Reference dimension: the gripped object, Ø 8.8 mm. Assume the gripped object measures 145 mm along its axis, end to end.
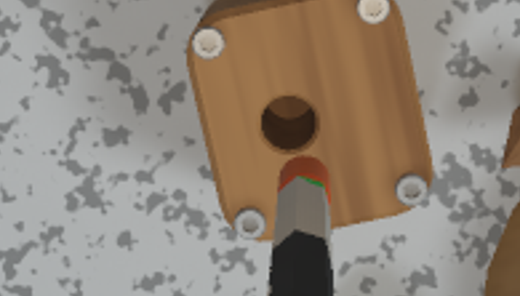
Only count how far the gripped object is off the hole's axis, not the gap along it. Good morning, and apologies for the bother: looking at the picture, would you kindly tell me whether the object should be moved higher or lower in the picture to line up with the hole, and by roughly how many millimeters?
Higher, by 1.9 mm
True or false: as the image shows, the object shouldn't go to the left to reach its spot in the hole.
False
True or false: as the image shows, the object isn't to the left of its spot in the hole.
True
